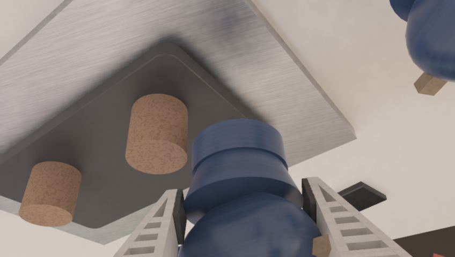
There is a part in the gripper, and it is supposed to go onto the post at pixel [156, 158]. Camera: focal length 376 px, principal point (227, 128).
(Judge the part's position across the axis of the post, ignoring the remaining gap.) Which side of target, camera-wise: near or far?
Near.

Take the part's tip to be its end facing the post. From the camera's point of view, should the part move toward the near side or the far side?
Toward the far side.

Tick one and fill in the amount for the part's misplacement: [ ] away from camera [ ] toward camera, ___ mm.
Toward camera, 9.1 mm

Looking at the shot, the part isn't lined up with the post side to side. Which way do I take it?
Left

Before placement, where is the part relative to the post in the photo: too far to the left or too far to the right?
It's too far to the right.

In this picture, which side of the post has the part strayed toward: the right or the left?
It has strayed toward the right.
